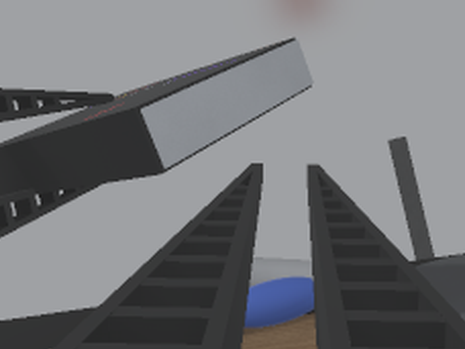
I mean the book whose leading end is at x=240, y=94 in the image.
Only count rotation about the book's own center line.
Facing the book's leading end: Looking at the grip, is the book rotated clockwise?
No
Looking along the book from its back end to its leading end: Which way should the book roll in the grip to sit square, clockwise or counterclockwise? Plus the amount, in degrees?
Counterclockwise, 11°
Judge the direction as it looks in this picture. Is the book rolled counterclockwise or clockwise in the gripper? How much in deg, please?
Counterclockwise, 11°
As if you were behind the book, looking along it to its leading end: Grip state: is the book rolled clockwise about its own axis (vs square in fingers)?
Yes
